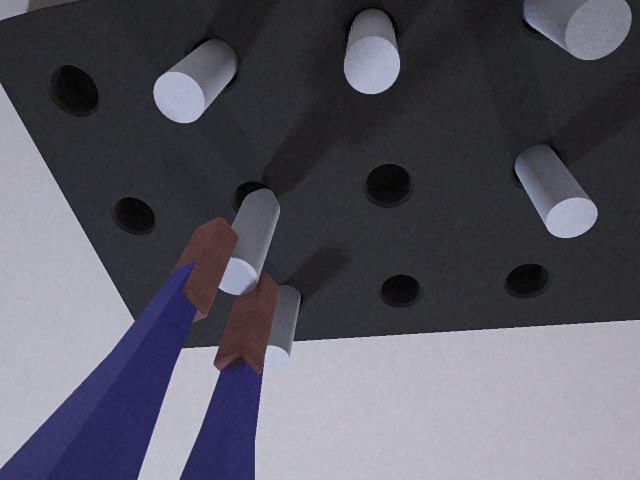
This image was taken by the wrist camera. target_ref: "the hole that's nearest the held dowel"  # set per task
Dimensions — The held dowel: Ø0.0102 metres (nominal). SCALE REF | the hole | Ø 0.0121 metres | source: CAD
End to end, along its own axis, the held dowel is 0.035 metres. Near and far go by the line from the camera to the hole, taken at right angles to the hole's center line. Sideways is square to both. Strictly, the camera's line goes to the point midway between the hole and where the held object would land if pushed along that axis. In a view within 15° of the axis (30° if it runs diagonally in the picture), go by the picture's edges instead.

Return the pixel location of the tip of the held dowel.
(265, 197)
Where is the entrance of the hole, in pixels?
(254, 201)
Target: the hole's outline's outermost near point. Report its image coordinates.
(261, 184)
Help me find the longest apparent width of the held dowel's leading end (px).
20
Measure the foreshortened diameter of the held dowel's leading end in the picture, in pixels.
16
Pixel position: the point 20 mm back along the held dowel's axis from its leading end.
(249, 236)
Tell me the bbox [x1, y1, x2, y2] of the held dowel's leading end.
[256, 188, 275, 205]
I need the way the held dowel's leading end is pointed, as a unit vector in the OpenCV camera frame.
[0.09, -0.56, 0.82]
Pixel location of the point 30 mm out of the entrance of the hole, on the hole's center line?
(228, 267)
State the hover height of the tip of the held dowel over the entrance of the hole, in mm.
2
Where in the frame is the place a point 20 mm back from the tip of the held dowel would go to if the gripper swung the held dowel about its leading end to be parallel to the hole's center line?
(250, 238)
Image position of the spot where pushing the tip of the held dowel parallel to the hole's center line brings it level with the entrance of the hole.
(266, 194)
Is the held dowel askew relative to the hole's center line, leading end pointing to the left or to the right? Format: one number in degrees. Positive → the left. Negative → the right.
-1
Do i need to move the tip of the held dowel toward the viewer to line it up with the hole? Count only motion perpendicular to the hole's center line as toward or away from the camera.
no
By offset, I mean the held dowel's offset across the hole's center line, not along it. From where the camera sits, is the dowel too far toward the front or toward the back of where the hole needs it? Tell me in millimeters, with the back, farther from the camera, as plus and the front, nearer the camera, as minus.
-4 mm
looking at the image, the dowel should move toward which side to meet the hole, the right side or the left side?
the left side
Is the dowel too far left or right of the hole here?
right
